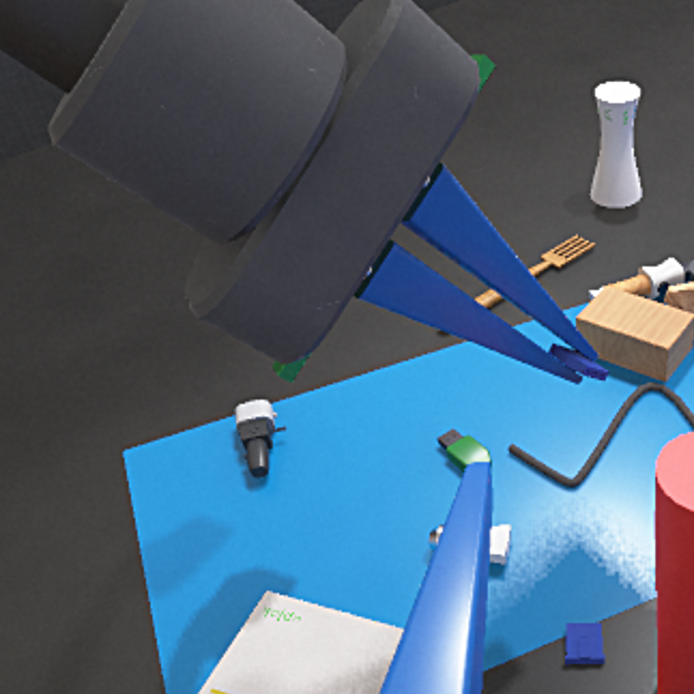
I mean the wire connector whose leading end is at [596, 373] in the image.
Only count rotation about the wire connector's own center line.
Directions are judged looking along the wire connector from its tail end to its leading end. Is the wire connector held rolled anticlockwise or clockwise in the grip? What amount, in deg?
clockwise, 12°
